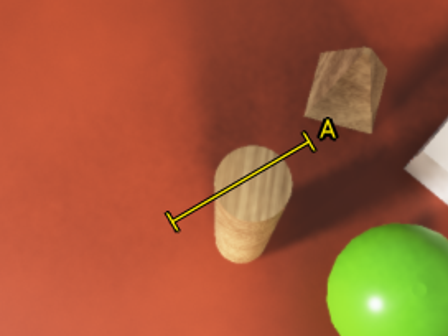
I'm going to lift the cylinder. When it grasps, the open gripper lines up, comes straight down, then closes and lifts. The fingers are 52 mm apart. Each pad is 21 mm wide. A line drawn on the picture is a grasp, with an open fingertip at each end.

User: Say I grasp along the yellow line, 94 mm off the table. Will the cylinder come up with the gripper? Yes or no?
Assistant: Yes
